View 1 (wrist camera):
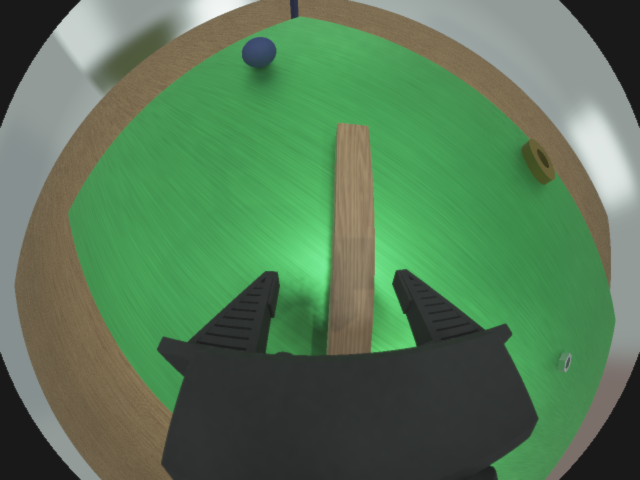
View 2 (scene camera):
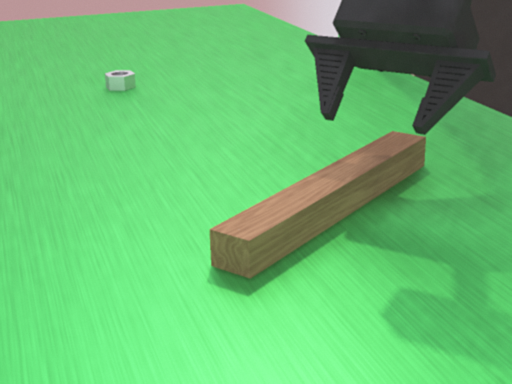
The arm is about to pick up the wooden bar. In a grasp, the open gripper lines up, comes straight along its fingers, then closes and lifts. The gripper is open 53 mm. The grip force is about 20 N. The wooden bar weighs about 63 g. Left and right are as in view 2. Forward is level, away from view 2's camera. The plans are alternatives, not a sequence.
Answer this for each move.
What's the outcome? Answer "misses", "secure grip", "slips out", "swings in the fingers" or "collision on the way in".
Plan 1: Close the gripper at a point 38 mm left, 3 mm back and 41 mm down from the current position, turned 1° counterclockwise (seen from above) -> collision on the way in
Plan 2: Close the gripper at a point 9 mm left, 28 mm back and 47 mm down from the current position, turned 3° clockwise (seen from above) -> collision on the way in
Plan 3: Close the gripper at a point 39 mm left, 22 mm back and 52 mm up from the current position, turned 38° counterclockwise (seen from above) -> misses
